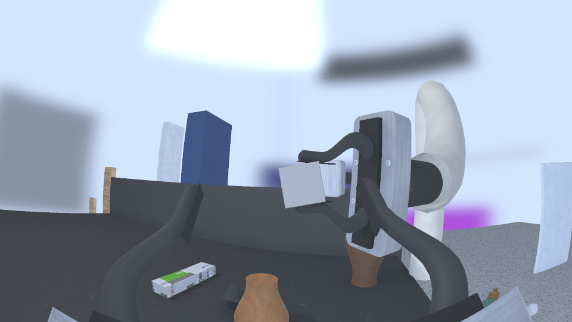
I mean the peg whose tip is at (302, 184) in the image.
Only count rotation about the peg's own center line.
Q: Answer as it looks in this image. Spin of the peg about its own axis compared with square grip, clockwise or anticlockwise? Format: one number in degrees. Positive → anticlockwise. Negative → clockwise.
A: 13
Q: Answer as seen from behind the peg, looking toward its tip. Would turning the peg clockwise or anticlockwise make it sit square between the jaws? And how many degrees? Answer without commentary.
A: Anticlockwise, 13°
